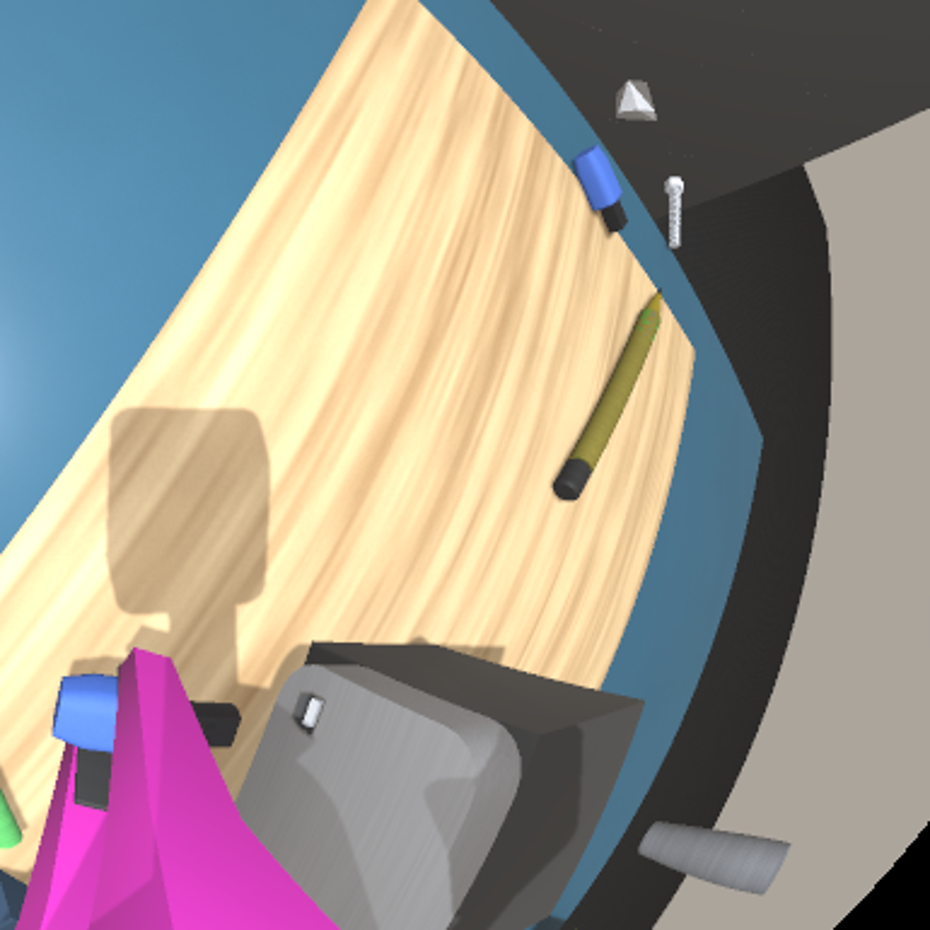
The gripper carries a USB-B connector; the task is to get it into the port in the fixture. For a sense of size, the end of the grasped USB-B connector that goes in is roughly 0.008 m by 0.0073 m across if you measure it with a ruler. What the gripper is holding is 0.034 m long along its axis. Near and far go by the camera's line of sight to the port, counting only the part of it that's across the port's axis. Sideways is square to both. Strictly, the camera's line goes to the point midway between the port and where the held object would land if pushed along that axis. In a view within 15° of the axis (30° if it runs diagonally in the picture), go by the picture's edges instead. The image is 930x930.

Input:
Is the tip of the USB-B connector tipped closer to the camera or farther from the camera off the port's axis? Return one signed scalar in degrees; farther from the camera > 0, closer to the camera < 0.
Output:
-15
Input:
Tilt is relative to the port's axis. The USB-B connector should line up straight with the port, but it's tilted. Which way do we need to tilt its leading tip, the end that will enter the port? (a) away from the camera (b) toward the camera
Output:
a
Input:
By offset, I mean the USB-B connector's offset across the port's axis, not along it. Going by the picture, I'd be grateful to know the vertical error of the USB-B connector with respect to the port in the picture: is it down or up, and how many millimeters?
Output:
Down, 2.7 mm
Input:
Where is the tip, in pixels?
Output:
(233, 723)
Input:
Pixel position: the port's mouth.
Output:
(307, 712)
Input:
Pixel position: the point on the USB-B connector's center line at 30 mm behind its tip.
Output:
(80, 709)
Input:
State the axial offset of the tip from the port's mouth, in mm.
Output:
17.9 mm
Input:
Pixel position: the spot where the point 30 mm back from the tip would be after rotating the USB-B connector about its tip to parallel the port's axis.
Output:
(91, 710)
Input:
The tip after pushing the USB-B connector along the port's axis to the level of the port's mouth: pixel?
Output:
(304, 723)
